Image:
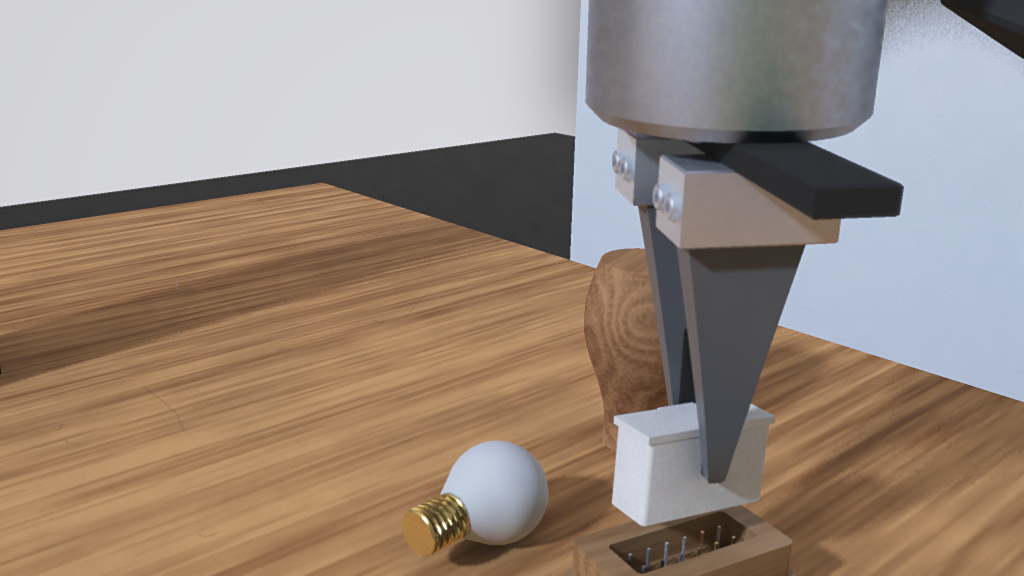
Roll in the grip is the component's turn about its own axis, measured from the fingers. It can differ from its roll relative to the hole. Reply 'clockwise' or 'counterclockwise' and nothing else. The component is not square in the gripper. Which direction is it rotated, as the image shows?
counterclockwise
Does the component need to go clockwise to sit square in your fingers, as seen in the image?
Yes
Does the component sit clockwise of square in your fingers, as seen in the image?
No
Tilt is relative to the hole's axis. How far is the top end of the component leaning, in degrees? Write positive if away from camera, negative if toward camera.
+4.6°
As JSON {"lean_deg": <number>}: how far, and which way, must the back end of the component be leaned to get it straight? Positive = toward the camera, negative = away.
{"lean_deg": 4.6}
